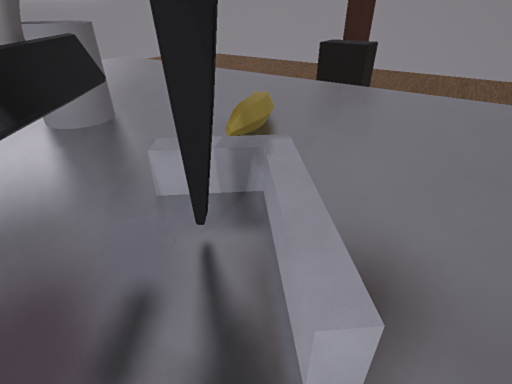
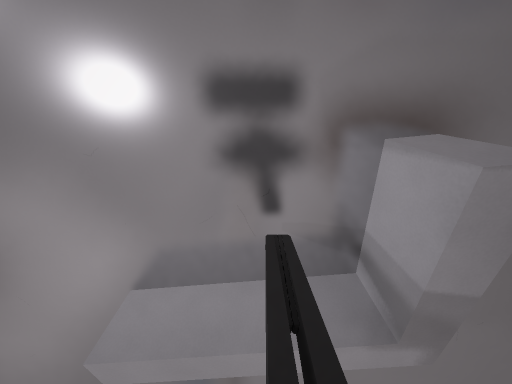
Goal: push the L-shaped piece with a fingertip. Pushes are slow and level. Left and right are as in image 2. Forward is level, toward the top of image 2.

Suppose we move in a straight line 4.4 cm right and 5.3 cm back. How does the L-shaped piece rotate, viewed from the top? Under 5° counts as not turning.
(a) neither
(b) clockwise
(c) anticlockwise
b
